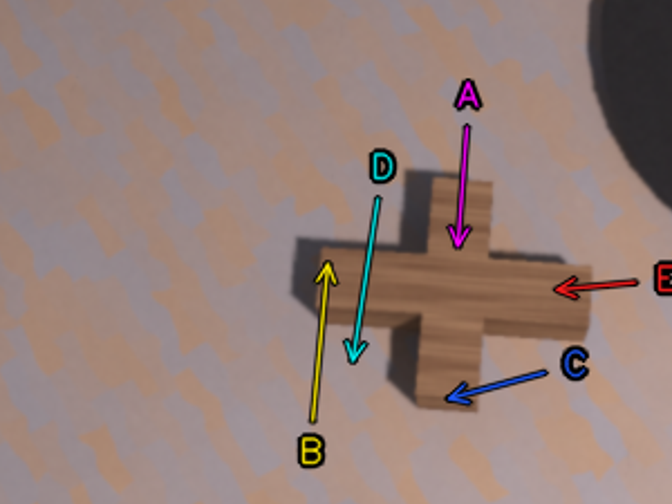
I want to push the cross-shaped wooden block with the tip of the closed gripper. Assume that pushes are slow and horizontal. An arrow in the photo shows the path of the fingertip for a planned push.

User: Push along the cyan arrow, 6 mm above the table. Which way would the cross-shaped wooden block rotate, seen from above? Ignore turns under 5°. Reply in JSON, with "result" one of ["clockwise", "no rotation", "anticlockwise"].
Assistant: {"result": "anticlockwise"}
